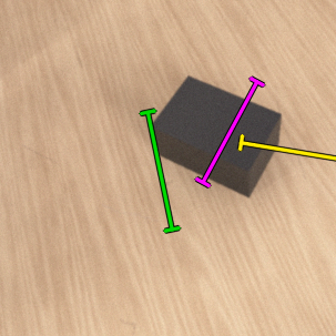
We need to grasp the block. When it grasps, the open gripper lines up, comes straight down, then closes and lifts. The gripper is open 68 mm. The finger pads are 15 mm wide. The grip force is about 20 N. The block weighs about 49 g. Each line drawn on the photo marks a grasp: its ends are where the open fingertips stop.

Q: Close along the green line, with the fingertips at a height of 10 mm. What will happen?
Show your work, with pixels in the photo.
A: Open fingertips: [147, 112] and [172, 229]
Way in: clear.
The fingers overlap it by 19 mm from their tips.
They meet a corner or a slope.
That's too steep for friction to hold.
Answer: It slips out as the fingers close.
